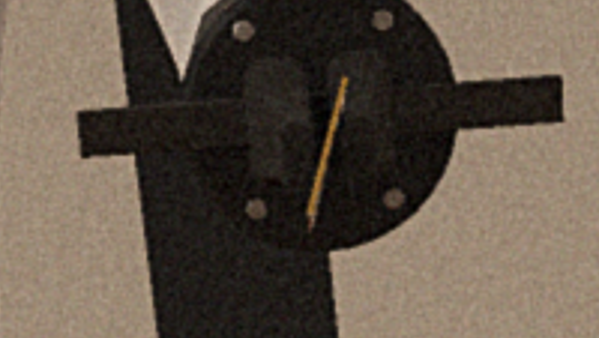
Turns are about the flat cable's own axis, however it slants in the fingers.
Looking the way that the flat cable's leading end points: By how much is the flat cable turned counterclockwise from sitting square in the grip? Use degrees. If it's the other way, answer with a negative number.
+18.8
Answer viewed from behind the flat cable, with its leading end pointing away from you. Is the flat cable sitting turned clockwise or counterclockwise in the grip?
counterclockwise
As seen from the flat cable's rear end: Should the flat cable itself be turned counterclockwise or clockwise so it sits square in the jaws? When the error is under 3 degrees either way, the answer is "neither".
clockwise
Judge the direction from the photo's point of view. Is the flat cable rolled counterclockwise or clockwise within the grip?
clockwise
